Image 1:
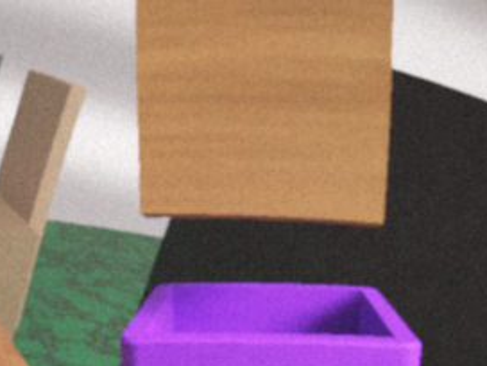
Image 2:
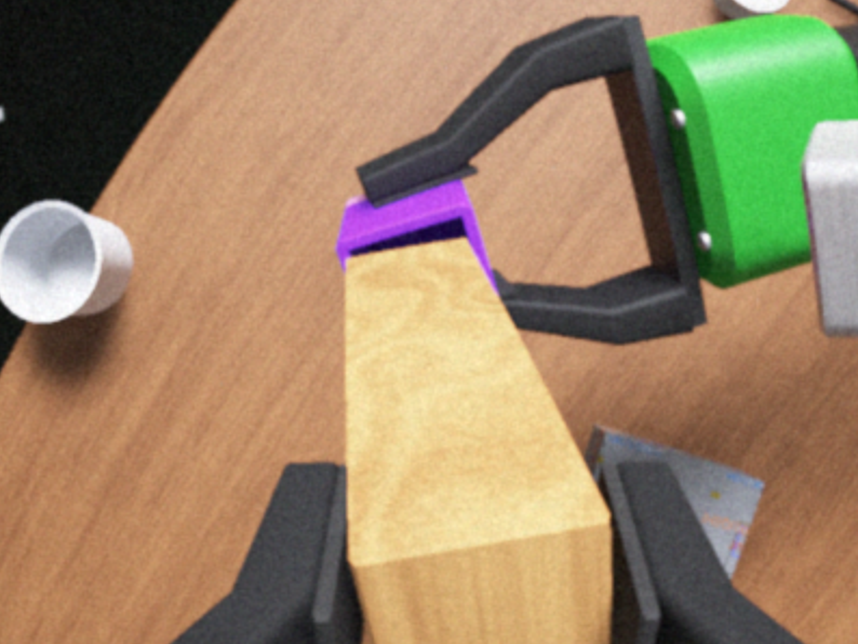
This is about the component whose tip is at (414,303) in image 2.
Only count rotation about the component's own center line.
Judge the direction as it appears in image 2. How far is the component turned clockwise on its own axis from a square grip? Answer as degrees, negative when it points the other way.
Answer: -8
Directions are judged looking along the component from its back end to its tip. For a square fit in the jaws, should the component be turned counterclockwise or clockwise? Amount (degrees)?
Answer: 8° clockwise
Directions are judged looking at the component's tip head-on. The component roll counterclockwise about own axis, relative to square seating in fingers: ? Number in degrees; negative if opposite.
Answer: -8
